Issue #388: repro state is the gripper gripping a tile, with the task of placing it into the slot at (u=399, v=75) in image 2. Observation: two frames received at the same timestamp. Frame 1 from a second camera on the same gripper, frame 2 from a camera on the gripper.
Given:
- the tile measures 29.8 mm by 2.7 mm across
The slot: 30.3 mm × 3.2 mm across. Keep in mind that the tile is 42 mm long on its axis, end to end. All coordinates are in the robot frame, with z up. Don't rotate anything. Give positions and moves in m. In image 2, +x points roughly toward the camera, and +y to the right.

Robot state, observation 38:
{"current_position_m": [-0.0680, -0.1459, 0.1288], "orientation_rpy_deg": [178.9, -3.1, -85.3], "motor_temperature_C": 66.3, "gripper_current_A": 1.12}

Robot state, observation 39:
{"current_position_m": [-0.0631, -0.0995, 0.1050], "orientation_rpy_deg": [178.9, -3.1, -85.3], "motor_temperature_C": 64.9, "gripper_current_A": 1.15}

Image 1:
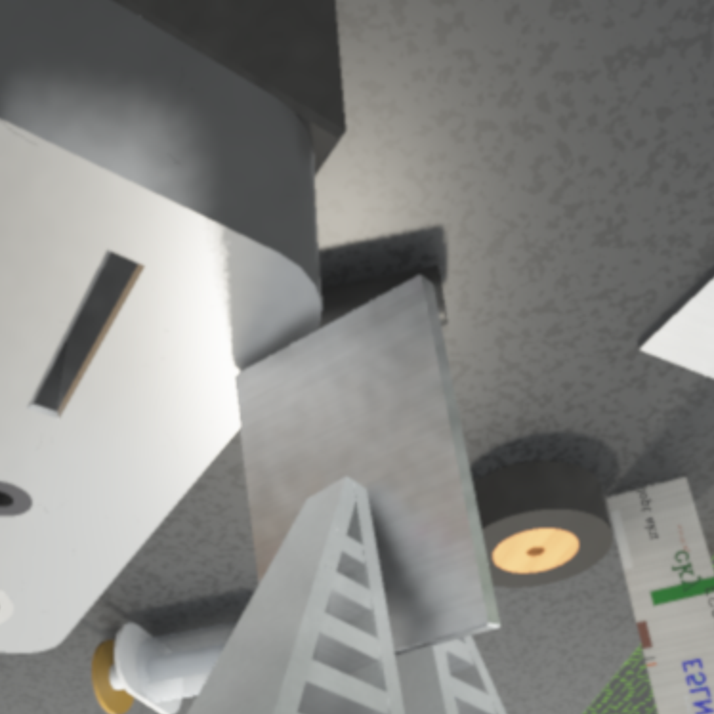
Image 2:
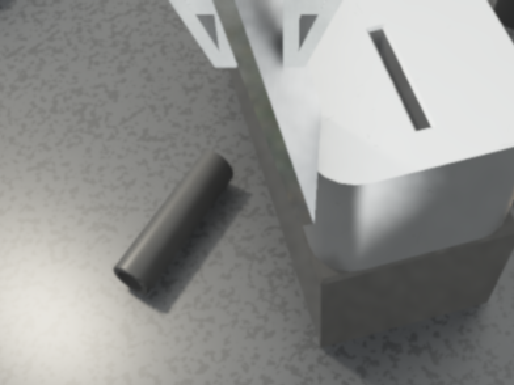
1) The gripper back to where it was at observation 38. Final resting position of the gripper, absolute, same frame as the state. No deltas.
[-0.0680, -0.1459, 0.1288]

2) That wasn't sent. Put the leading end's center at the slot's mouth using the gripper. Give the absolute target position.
[-0.0892, -0.0829, 0.1036]
